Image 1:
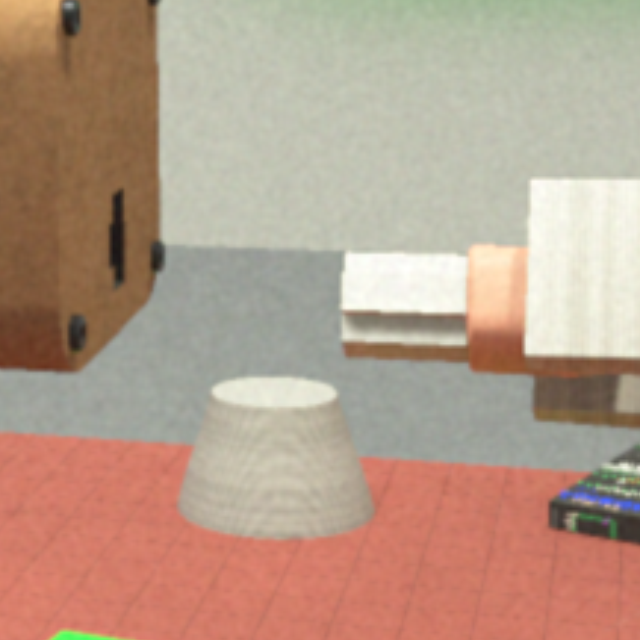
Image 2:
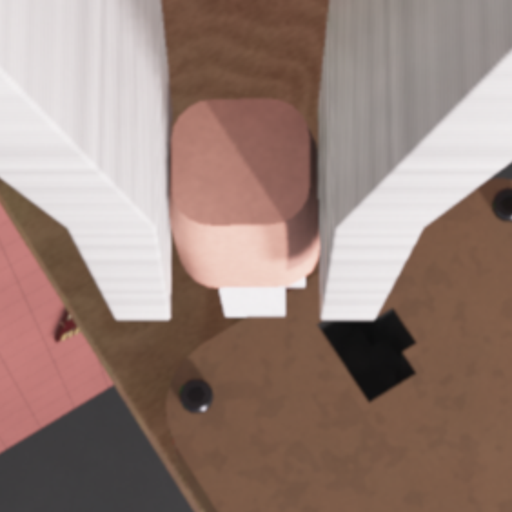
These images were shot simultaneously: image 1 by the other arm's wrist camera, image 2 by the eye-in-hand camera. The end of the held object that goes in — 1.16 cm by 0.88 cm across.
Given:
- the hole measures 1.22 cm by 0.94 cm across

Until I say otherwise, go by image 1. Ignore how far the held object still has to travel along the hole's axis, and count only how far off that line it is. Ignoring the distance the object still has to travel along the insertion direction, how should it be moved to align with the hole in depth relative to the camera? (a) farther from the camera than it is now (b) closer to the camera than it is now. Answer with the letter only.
b

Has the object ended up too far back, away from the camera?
Yes

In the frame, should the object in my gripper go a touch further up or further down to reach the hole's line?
up

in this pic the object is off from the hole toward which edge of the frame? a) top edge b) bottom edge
b

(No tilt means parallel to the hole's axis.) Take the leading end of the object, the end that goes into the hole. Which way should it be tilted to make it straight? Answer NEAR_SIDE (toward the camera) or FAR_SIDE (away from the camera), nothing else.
FAR_SIDE
